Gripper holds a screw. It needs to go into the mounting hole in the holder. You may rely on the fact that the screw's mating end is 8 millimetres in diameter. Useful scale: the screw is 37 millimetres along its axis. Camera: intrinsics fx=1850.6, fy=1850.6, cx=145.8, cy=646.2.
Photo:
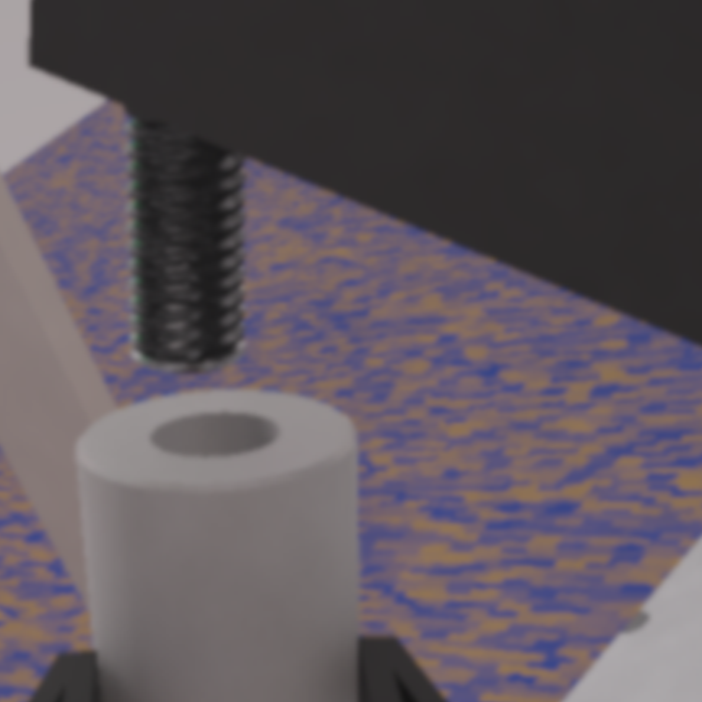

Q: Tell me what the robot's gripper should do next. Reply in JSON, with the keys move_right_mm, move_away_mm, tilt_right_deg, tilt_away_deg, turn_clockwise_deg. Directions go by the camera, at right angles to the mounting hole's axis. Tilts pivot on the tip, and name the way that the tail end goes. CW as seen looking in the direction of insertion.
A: {"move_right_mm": 1.6, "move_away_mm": 0.1, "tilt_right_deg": -3, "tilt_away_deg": 3, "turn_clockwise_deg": 0}
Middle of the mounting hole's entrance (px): [215, 433]
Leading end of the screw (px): [187, 353]
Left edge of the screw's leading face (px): [130, 354]
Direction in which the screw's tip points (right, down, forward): [0.02, 0.87, 0.49]
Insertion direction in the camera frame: [0.07, 0.89, 0.44]
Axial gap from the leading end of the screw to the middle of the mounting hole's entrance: 5.9 mm
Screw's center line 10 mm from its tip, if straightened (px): [178, 205]
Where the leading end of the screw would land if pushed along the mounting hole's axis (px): [192, 436]
